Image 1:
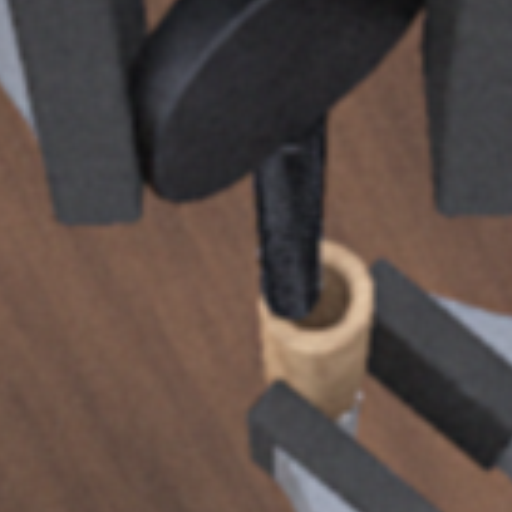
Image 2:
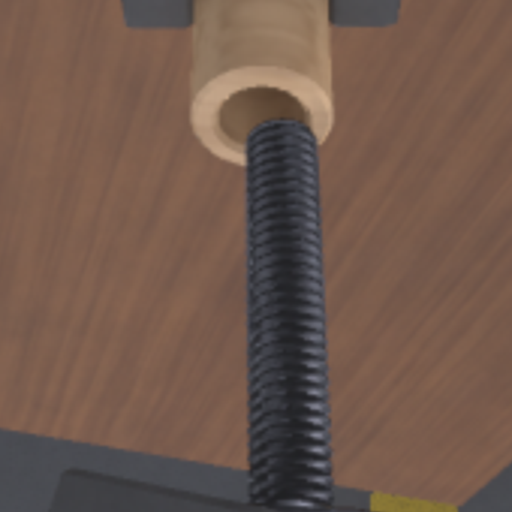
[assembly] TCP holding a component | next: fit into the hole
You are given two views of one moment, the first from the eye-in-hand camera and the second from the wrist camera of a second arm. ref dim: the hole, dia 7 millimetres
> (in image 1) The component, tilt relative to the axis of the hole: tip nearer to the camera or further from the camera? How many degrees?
Further, 1°
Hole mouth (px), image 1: (316, 294)
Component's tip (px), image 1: (290, 293)
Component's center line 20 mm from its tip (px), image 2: (287, 356)
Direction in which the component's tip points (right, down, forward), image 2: [-0.02, -0.90, 0.45]
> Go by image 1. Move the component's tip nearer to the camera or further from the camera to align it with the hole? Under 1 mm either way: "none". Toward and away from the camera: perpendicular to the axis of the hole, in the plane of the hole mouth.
none
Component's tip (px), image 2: (281, 142)
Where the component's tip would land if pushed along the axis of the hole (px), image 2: (281, 140)
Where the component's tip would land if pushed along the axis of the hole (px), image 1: (290, 294)
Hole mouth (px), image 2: (261, 123)
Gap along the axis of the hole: 0 mm
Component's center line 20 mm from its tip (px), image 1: (289, 195)
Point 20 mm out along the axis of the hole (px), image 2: (263, 342)
